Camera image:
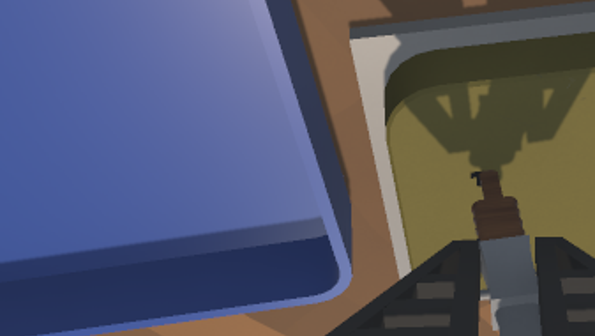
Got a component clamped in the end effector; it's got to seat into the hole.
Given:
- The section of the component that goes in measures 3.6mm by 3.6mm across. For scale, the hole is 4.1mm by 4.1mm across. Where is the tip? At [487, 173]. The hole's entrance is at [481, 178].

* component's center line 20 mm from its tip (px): [503, 244]
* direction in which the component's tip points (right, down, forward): [-0.15, -0.73, 0.67]
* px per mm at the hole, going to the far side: 3.7

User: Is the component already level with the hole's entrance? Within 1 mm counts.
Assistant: yes
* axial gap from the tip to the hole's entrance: 0.2 mm
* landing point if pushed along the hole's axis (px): [487, 172]
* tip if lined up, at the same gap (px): [481, 179]

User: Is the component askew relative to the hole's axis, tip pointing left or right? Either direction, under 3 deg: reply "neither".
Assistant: neither

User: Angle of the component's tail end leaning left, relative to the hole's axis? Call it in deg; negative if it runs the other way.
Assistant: -2

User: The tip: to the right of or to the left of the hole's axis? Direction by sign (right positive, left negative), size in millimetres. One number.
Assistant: 1.4

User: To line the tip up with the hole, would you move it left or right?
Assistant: left

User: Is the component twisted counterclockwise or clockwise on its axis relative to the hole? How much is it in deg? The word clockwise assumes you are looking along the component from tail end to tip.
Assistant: Unclear from this view: probably between 16 deg clockwise and 16 deg counterclockwise. A closer look or another angle would help.

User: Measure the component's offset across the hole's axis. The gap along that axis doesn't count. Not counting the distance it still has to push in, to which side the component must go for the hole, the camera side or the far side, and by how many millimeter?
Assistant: To the far side, 1.3 mm.

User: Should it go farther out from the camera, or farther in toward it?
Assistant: Farther out from the camera, 1.3 mm.
